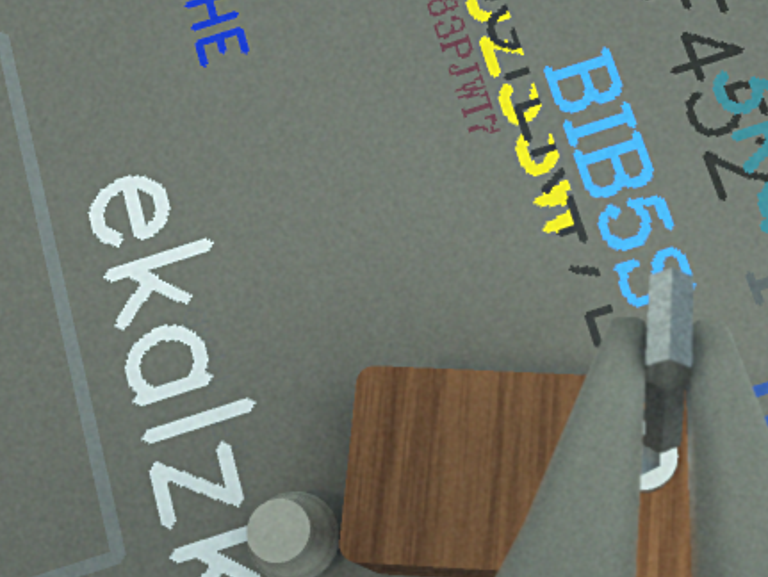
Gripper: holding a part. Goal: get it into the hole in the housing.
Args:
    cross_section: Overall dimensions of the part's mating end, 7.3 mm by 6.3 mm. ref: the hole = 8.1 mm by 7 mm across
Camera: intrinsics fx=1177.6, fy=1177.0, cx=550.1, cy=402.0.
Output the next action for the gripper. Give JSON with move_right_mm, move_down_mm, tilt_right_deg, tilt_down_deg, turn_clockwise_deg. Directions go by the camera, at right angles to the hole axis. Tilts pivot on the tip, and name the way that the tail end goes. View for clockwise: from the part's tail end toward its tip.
{"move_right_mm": -2.8, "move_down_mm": -2.9, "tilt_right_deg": -1, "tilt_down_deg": 21, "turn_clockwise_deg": 0}
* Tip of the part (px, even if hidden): x=662, y=436
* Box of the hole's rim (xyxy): [624, 436, 660, 474]
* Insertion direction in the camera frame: [0.06, 0.23, 0.97]
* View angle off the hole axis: 11°
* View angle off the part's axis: 32°
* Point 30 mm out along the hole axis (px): x=645, y=422
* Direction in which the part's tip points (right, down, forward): [0.05, 0.56, 0.83]
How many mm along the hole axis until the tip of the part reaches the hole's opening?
Unclear when looking along the axis: probably 10 to 34 mm. A side view would settle it.
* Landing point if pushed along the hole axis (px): x=657, y=469
